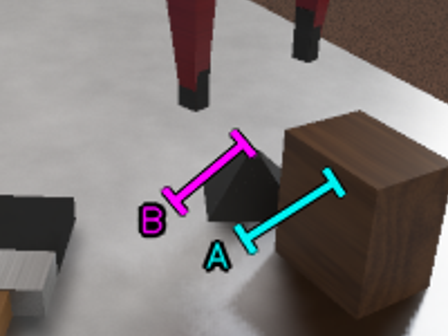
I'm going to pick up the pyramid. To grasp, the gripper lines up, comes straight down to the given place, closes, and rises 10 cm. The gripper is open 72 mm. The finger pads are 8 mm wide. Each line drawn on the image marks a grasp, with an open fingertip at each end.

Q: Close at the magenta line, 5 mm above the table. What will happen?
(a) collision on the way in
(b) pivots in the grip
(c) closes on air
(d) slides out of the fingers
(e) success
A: d
